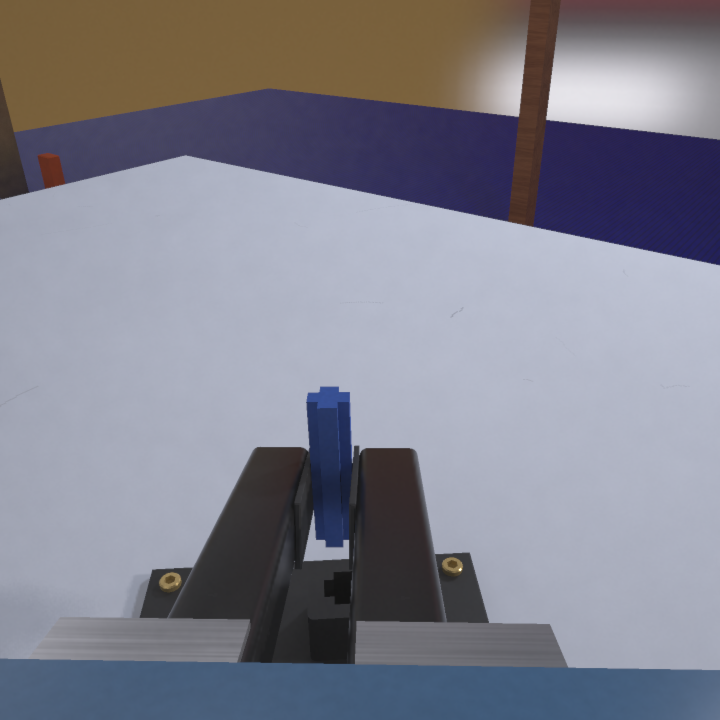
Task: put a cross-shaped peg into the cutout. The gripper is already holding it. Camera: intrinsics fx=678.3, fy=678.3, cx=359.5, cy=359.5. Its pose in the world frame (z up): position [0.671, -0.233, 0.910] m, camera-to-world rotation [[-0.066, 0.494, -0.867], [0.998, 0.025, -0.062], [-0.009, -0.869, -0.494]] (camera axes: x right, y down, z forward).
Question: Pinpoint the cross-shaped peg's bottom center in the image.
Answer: (335, 533)

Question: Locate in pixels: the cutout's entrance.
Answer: (344, 587)

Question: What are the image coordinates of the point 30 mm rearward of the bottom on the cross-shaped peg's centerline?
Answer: (328, 406)

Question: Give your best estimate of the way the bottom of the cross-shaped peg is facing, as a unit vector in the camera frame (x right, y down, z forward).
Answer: [0.02, 0.89, 0.46]

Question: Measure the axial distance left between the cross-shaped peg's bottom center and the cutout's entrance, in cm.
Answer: 1.43 cm

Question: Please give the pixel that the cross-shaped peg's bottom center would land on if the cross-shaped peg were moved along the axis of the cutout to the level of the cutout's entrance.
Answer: (337, 583)

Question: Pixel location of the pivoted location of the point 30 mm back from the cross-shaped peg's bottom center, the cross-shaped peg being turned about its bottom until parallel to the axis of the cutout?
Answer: (331, 410)

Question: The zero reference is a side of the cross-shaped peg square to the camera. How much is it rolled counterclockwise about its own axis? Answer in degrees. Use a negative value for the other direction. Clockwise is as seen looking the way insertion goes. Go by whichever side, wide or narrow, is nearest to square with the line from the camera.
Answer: -5

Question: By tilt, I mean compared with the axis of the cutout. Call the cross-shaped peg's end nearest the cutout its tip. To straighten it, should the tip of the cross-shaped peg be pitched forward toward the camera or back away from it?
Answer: The tip should be pitched back away from the camera.

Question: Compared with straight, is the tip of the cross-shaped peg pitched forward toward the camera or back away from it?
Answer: The tip is pitched forward toward the camera.

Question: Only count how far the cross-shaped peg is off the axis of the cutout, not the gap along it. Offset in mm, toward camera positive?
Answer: -1.0 mm

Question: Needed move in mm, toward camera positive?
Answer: 1.0 mm

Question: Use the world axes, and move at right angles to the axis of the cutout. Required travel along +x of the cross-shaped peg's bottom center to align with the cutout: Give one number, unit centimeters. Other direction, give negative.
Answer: 0.08

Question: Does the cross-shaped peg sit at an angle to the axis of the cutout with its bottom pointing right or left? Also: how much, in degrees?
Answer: right, 1°

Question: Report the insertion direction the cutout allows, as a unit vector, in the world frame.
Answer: [0.00, 0.00, -1.00]

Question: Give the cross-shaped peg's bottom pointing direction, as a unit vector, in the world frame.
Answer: [0.04, 0.02, -1.00]

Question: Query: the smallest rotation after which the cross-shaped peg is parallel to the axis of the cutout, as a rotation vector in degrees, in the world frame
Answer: [-1, 2, 0]

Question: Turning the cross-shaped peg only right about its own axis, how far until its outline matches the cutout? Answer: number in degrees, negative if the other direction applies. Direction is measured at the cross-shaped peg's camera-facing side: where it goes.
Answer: 5

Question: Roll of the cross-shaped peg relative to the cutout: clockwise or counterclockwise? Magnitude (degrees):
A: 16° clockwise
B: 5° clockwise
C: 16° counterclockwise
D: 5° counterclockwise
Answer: B

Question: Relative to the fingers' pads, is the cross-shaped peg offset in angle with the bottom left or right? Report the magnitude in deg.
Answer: right, 1°

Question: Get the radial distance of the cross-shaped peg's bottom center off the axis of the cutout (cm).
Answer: 0.18 cm
